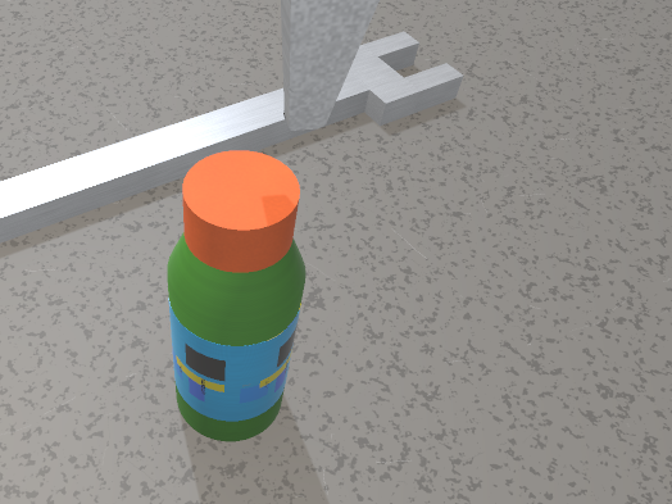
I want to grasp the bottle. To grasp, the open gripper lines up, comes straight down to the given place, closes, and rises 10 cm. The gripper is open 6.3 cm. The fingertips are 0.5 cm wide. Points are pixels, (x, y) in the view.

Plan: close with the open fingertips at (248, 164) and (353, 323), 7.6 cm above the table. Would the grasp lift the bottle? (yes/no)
no
